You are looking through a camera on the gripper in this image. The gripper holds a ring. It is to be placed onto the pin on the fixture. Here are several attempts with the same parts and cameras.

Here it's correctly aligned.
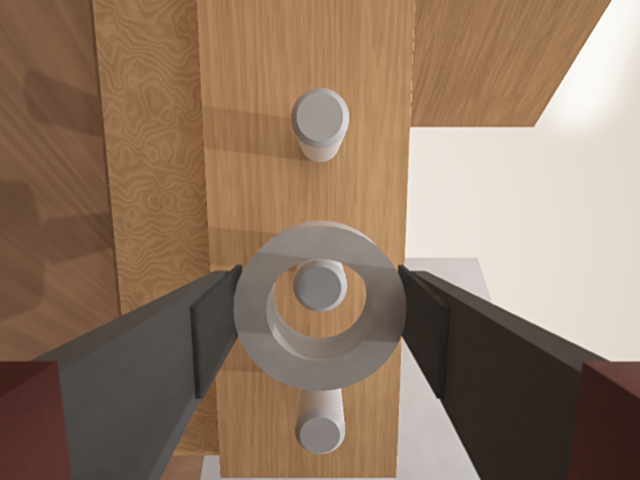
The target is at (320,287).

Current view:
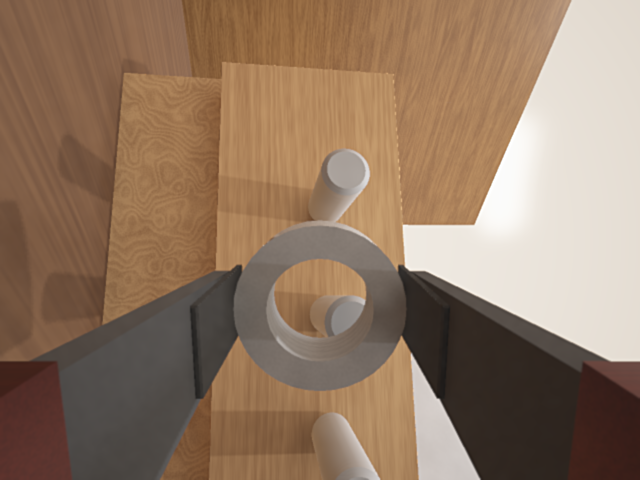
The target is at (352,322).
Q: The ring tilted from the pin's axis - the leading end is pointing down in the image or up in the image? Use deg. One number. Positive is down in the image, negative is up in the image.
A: -18
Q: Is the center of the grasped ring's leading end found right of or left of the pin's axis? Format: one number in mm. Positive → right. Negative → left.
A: -12.4
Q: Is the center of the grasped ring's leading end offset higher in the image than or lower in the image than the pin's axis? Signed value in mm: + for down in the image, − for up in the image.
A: -9.6
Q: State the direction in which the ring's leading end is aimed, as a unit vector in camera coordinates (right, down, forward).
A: [0.00, -0.15, 0.99]
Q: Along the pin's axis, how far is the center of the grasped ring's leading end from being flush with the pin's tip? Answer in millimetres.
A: Unclear from nearly end-on: about 2 to 15 mm. A look from the side would help.

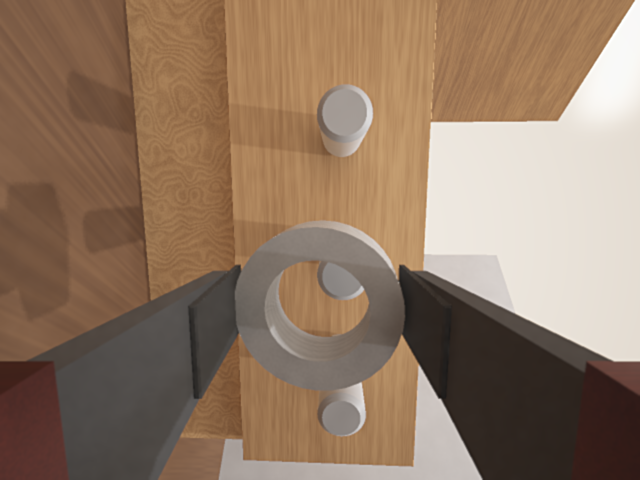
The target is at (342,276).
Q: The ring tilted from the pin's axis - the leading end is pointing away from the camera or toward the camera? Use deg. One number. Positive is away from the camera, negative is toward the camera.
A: -1
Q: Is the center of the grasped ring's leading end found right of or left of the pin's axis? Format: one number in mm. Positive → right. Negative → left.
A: -6.5
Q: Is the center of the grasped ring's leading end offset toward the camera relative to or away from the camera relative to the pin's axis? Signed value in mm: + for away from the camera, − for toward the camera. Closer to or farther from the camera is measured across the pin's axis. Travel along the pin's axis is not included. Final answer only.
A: 2.3
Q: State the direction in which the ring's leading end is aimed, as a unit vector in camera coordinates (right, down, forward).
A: [0.13, -0.17, 0.98]
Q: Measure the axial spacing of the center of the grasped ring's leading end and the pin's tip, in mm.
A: 12.8

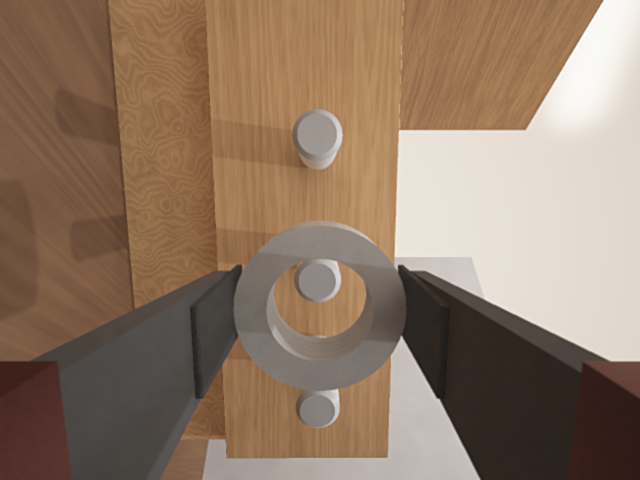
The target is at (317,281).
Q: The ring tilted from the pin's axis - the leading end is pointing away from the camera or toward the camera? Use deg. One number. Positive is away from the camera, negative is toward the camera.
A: 0
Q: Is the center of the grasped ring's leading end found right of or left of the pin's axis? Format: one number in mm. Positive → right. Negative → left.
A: 0.9
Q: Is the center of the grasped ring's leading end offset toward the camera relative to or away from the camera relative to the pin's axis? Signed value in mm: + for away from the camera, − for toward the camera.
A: -2.5
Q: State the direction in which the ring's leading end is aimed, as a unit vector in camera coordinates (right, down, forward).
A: [0.00, -0.15, 0.99]
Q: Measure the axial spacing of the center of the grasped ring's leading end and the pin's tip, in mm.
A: 23.8

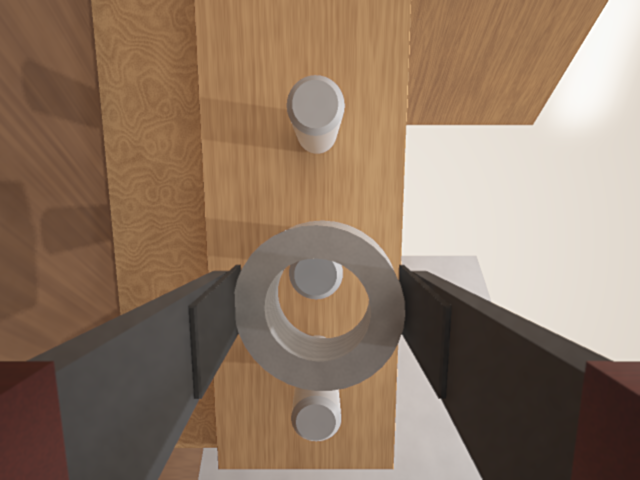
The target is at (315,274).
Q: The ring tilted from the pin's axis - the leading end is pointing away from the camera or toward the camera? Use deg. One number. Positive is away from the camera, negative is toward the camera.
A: 0
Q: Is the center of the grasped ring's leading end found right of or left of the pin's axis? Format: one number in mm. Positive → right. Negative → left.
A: 2.4
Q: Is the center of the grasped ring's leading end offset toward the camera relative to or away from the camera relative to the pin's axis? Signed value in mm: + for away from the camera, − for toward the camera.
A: 4.1
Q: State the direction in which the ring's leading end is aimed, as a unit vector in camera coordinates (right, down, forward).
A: [0.12, -0.14, 0.98]
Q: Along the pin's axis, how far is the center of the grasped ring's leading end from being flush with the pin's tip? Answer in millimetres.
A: Unclear from nearly end-on: about 2 to 14 mm. A look from the side would help.

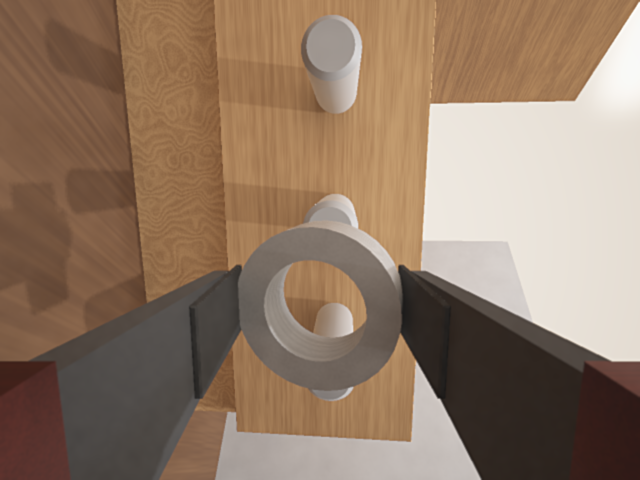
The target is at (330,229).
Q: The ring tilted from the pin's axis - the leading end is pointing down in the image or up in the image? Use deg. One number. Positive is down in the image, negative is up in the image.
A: 0
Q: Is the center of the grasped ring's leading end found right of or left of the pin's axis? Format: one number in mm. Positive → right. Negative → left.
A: -0.6
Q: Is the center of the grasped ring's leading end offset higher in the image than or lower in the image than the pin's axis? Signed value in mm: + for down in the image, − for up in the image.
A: 19.6
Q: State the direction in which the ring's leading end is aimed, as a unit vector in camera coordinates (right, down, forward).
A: [0.27, -0.17, 0.95]
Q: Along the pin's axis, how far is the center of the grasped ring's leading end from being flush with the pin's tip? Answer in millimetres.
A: Unclear from nearly end-on: about 1 to 13 mm. A look from the side would help.

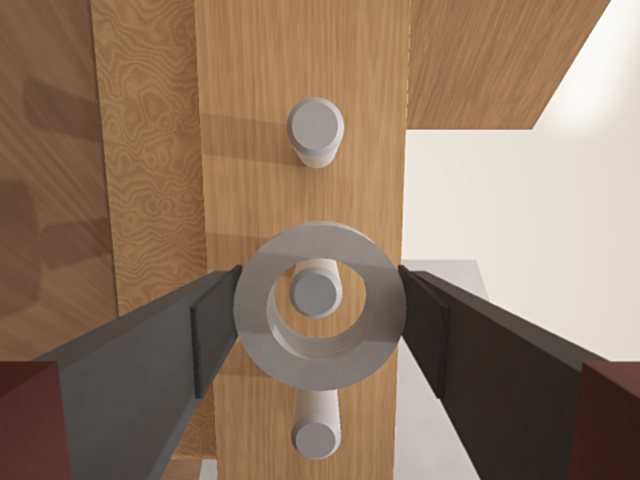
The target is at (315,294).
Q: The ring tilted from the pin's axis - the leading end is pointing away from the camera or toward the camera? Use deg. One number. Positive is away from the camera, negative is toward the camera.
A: 0
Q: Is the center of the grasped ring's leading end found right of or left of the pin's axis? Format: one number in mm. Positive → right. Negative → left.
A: 1.5
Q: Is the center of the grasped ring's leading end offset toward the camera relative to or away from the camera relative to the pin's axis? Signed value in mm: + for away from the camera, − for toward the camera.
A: -2.5
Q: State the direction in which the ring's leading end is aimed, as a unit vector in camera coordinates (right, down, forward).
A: [0.00, -0.14, 0.99]
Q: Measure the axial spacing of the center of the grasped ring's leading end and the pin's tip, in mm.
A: 7.8

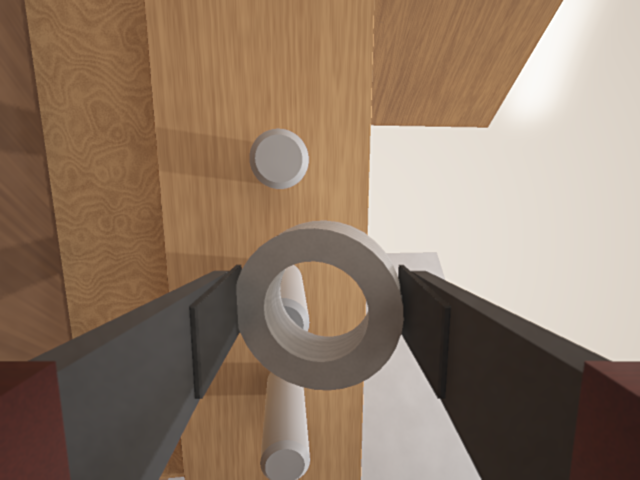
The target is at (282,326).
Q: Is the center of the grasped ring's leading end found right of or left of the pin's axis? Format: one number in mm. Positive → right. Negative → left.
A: 15.0
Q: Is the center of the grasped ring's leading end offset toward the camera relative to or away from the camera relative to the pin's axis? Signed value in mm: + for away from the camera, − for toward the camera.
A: -11.7
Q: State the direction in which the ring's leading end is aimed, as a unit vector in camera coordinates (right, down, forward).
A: [0.19, -0.19, 0.96]
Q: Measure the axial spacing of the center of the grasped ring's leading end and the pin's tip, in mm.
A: 6.9
